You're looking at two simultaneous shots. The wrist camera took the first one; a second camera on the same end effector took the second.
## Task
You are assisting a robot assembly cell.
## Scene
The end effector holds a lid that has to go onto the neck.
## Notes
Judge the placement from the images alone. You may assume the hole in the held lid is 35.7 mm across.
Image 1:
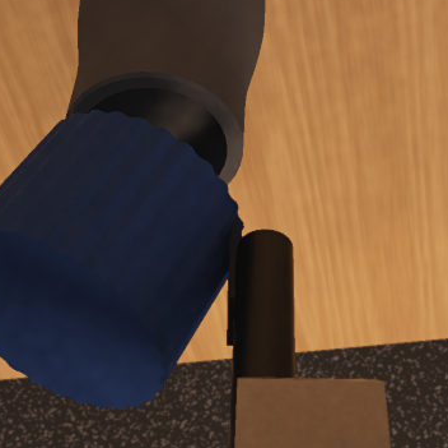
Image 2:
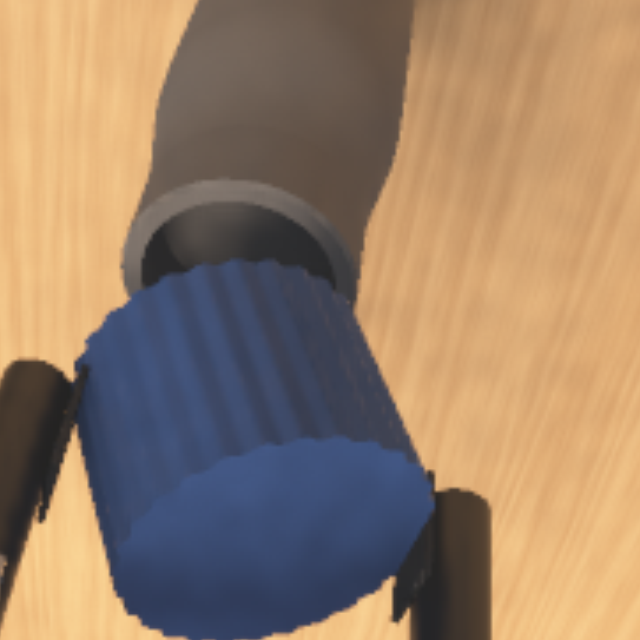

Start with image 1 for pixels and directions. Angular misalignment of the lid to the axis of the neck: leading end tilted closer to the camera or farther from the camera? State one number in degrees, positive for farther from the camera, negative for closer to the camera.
-5.9
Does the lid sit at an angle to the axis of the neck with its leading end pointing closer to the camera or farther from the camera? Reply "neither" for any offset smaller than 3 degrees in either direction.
Closer
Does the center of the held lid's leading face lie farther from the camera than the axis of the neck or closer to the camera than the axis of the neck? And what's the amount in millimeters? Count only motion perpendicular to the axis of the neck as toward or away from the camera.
1.7 mm closer
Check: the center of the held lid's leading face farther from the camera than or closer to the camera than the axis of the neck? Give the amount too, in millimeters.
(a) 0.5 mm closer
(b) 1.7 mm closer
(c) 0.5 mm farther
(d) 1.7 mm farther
b
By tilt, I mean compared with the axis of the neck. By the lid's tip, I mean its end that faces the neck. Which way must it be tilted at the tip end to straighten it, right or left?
left
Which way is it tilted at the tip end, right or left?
right
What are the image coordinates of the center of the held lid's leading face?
(141, 202)
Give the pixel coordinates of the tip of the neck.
(153, 147)
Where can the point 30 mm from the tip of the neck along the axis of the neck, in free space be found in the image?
(135, 264)
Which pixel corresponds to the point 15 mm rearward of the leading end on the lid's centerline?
(96, 261)
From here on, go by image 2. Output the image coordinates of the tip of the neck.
(237, 283)
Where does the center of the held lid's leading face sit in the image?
(217, 373)
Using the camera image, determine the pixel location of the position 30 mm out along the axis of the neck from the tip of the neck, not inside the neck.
(202, 434)
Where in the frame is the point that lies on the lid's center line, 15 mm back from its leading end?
(246, 460)
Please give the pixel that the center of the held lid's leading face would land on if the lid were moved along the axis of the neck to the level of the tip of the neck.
(236, 292)
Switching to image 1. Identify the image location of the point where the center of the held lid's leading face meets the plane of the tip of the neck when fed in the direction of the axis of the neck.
(151, 140)
